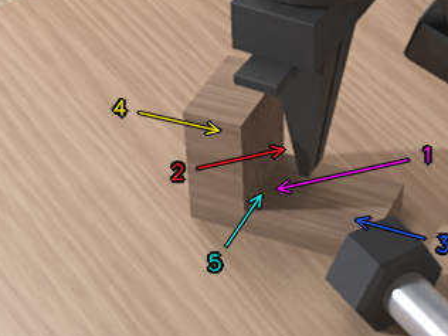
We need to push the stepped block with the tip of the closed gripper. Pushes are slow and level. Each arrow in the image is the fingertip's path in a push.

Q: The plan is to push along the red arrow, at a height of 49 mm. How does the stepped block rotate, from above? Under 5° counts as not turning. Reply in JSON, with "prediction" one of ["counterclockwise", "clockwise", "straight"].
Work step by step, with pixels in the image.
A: The push goes from (197, 168) to (283, 149).
In the image, it goes mostly right.
The center of mass is at (263, 163). Projected to the push's height, it's at (262, 129).
The push's line passes below the center of mass.
Pushing right, below the center of mass, turns it counterclockwise.
Answer: {"prediction": "counterclockwise"}
